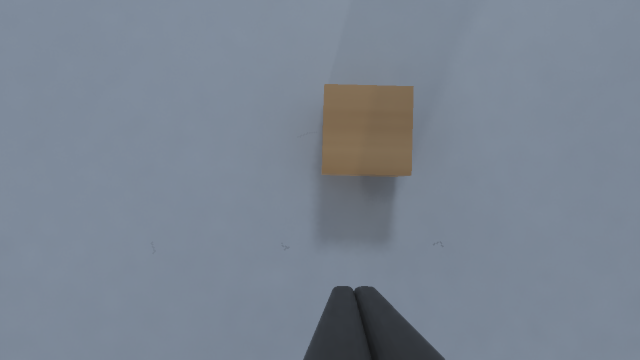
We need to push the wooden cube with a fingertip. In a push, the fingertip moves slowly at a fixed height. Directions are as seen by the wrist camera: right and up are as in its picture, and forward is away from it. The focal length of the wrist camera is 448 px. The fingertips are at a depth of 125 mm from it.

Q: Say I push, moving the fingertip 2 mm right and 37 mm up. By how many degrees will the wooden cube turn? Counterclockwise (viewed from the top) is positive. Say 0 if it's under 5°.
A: 0

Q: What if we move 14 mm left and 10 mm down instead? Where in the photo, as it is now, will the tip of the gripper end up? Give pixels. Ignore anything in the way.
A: (302, 335)

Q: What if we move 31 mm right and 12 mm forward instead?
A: (452, 288)
